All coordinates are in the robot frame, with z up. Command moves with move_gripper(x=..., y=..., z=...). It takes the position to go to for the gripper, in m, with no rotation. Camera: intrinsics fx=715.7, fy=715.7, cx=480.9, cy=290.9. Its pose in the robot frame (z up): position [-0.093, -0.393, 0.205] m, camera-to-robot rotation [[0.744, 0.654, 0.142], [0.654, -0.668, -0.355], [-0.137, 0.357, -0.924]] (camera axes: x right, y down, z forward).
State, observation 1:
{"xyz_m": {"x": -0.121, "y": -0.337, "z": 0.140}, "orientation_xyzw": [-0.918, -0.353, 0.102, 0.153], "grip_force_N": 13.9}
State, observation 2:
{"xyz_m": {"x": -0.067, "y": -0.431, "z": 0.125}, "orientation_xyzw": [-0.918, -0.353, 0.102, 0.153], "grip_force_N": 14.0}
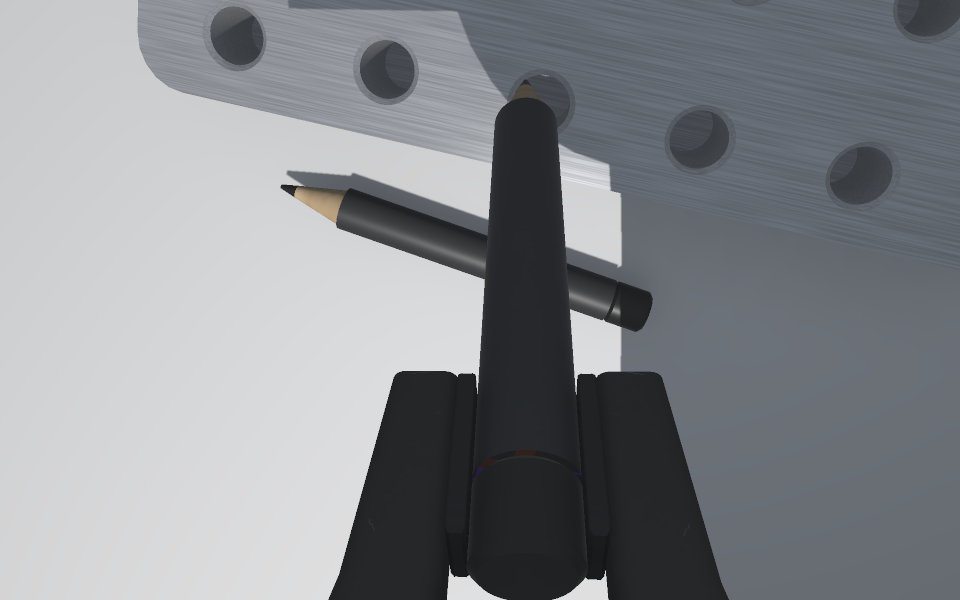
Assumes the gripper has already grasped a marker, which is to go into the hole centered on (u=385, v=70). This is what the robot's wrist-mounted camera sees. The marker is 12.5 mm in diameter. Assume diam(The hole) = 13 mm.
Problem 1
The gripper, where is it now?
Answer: {"x": -0.067, "y": -0.431, "z": 0.125}

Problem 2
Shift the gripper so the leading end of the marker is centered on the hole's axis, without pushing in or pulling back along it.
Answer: move_gripper(x=-0.092, y=-0.451, z=0.125)

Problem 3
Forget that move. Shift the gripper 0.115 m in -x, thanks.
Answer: move_gripper(x=-0.182, y=-0.431, z=0.125)
